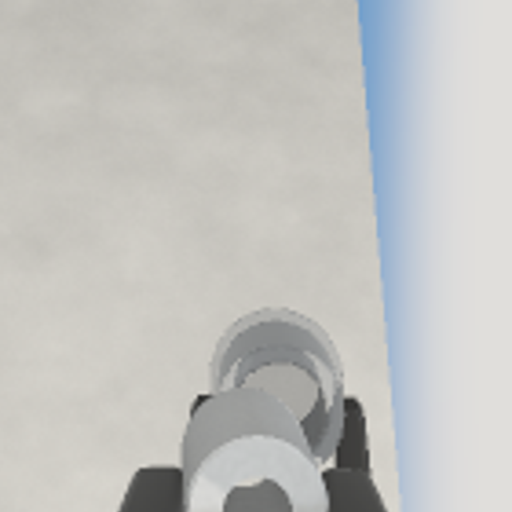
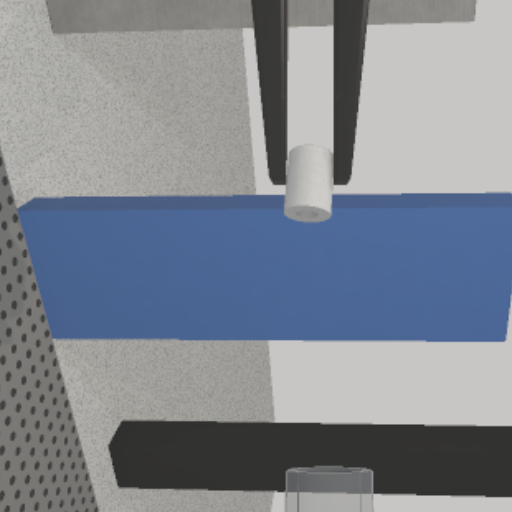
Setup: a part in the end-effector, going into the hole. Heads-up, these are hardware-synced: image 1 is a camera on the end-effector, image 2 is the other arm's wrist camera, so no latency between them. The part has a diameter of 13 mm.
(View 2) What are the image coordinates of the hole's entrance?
[329, 469]

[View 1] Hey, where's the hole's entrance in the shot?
[280, 413]

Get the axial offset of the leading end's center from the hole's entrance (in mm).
65 mm

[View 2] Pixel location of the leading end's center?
[307, 214]

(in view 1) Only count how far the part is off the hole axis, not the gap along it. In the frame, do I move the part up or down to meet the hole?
down

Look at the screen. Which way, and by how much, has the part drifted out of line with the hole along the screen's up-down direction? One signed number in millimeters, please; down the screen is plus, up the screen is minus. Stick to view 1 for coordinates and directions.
-12 mm

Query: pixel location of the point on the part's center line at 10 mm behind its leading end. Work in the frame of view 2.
[309, 180]

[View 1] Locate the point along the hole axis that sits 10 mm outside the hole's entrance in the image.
[282, 431]

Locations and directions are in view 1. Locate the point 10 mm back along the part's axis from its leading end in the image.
[250, 485]

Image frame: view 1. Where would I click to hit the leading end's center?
[243, 454]

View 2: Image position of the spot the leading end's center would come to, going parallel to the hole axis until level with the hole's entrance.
[305, 465]

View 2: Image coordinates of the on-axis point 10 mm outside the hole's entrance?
[329, 423]

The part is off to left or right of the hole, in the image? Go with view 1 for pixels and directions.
Left

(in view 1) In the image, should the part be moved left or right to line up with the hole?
Right

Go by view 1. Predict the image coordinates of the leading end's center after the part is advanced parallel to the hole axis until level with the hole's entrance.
[242, 328]
